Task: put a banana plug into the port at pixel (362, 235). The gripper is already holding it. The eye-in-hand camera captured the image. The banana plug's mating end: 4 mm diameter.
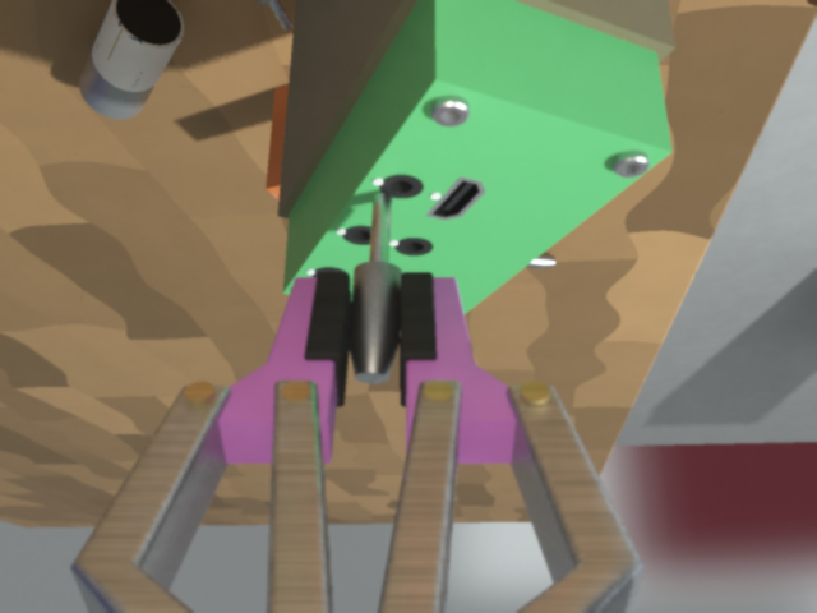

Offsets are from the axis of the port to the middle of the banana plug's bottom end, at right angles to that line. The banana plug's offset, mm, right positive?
4.3 mm
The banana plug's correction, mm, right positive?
-4.3 mm
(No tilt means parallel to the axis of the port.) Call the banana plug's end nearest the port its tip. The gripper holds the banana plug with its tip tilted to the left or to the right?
The tip is tilted to the right.
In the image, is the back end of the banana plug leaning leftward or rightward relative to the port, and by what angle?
Leftward, 2°
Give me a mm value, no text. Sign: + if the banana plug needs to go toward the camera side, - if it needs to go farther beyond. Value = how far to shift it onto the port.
-17.8
